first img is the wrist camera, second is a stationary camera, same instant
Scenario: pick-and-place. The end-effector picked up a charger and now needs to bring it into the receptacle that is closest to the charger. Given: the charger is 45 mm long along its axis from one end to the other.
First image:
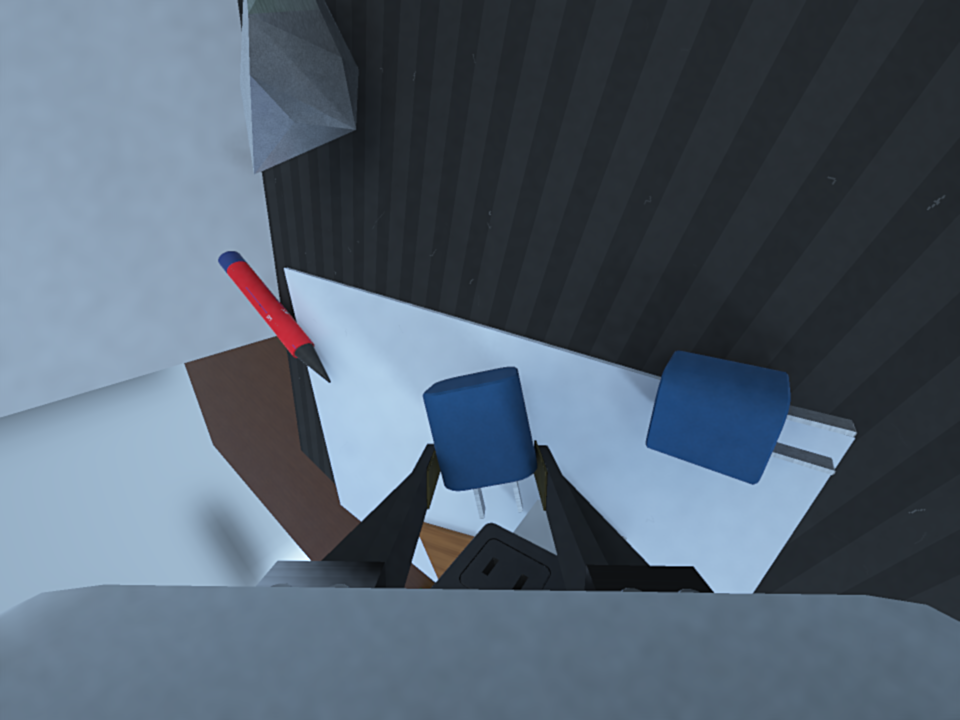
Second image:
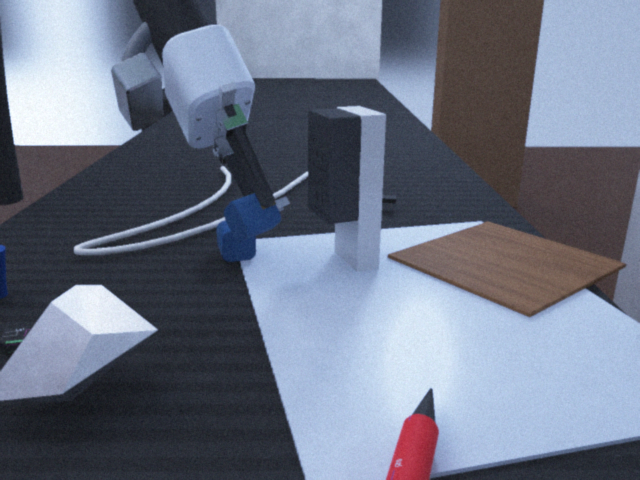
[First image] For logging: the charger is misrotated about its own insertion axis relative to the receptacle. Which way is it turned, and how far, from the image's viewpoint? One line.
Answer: counterclockwise 35 degrees

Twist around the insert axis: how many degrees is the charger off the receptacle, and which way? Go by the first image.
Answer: 35°, counterclockwise

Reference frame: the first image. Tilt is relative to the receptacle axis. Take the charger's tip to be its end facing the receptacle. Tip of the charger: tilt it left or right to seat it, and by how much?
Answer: Left by 7°

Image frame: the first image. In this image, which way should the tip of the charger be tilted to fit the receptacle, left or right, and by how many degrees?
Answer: Left, 7 degrees

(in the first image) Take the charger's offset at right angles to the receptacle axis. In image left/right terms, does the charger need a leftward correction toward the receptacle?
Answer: Yes

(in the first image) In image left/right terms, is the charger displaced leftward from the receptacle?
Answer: No

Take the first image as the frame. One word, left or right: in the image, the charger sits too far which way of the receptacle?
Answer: right

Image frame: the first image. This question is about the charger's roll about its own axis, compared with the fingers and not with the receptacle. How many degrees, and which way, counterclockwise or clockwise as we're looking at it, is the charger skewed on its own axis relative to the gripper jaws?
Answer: 3 degrees clockwise

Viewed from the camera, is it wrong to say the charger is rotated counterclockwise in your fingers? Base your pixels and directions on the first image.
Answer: Yes

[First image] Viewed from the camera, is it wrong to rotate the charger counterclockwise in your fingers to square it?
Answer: No

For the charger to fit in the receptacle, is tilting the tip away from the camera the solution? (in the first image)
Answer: Yes

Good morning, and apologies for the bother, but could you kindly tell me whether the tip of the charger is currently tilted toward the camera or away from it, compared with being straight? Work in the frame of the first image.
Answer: Toward

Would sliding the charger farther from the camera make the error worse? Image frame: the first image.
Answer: Yes
